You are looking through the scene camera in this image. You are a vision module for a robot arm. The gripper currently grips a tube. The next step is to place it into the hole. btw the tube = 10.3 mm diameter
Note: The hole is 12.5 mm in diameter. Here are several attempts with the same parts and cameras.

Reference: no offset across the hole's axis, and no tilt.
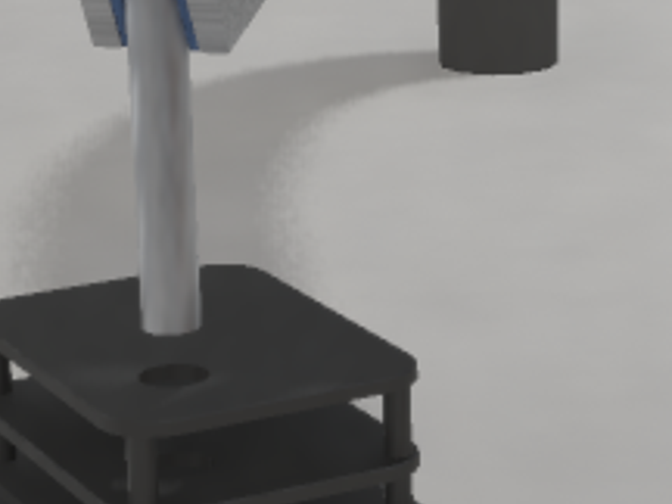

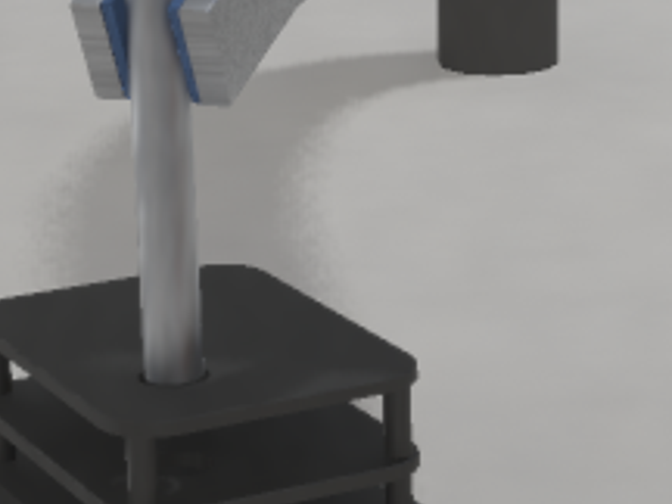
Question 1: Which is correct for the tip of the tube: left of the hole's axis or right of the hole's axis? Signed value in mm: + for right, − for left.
0.0
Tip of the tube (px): [174, 374]
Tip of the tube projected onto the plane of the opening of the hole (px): [174, 375]
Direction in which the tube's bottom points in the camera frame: [0.00, 0.96, 0.29]

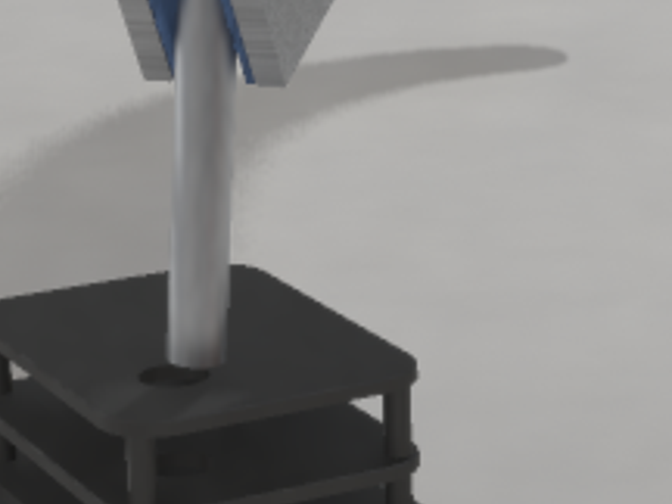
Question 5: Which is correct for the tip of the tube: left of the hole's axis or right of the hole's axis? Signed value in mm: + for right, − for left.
4.0
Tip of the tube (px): [196, 357]
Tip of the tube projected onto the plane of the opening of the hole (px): [197, 377]
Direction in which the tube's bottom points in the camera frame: [-0.07, 0.95, 0.31]

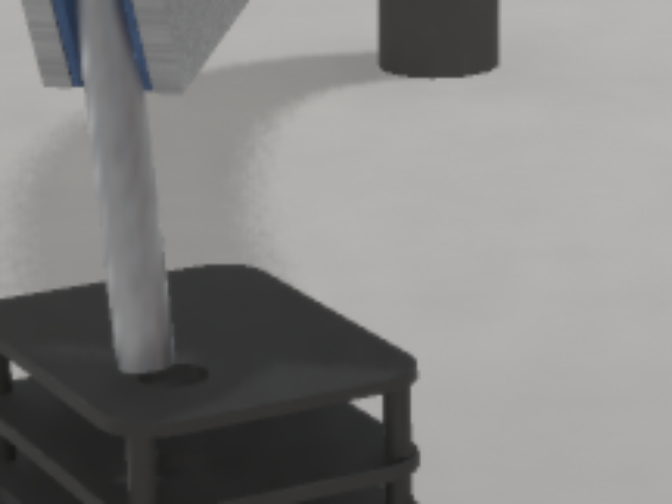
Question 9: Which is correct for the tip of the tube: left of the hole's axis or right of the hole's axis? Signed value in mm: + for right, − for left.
-4.6
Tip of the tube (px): [146, 363]
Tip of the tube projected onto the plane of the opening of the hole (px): [147, 377]
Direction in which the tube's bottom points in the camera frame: [0.07, 0.96, 0.27]
